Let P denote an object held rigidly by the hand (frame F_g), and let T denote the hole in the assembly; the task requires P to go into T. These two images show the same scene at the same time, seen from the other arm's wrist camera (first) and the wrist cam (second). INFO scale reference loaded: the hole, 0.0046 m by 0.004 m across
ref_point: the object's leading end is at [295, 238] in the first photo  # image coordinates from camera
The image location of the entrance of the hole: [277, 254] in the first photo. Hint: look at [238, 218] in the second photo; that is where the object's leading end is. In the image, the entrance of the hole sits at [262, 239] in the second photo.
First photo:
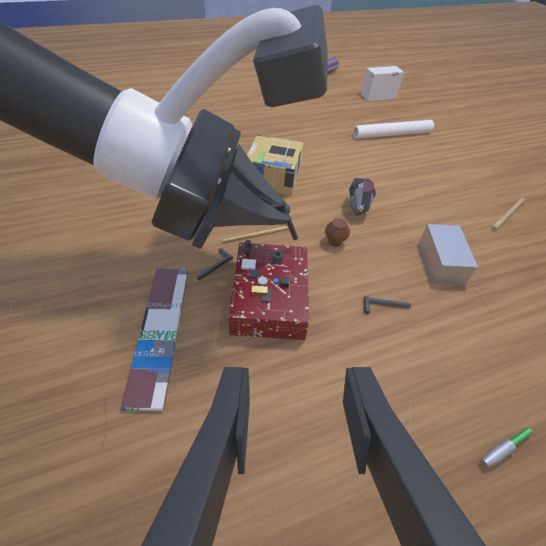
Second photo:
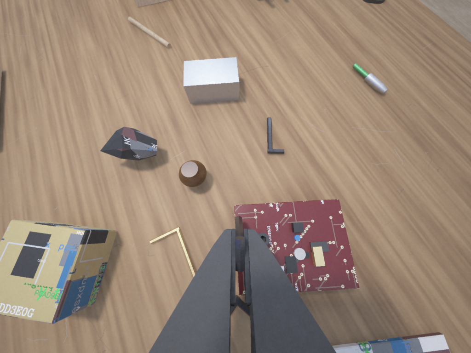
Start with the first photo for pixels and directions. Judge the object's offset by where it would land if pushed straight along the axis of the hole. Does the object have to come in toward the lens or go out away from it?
in
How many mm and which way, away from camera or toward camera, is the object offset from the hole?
14 mm away from the camera.
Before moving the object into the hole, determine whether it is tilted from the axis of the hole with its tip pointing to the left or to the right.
Right
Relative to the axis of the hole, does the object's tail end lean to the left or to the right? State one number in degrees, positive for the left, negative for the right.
+22
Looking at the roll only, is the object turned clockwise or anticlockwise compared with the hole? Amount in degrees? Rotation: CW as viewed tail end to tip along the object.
Unclear from this view: probably between 14° clockwise and 18° anticlockwise. A closer look or another angle would help.
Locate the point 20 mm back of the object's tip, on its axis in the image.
[287, 218]
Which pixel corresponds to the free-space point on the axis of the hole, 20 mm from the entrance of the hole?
[279, 233]
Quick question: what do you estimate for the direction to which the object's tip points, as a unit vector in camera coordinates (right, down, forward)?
[0.32, 0.64, 0.70]
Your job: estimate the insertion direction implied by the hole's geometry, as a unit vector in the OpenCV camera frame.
[-0.05, 0.66, 0.75]
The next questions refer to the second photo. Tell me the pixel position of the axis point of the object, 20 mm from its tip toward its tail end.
[239, 231]
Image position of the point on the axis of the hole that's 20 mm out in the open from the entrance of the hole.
[267, 240]
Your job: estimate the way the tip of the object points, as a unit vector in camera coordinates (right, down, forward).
[0.00, -0.08, 1.00]
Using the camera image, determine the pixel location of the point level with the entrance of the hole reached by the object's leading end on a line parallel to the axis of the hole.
[238, 219]
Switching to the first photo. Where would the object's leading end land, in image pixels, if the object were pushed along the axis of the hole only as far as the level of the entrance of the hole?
[295, 242]
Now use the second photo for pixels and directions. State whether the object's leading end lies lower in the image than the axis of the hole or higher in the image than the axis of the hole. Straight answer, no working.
Higher
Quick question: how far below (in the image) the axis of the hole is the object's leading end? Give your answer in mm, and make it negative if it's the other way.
-12
